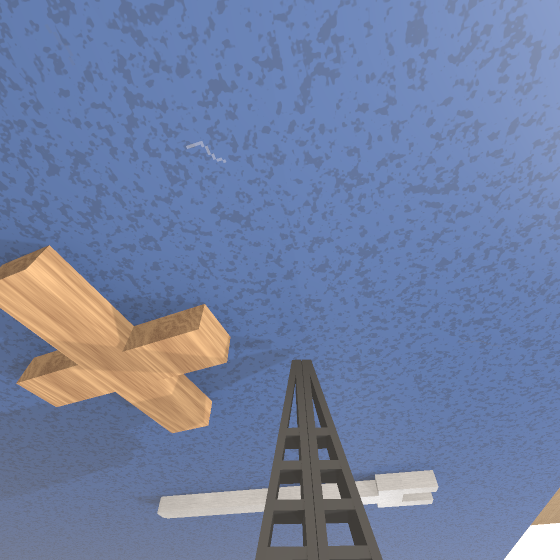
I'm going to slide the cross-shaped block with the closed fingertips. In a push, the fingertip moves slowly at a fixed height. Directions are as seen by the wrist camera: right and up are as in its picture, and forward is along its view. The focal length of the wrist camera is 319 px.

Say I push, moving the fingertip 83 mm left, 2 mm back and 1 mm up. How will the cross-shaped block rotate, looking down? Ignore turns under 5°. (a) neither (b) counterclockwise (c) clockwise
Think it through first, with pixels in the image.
The push goes from (301, 364) to (87, 363).
In the image, it goes mostly left.
The center of mass is at (124, 359). Projected to the push's height, it's at (122, 364).
The push's line passes through the center of mass.
Pushing left, through the center of mass, slides it with almost no turn.
Answer: a
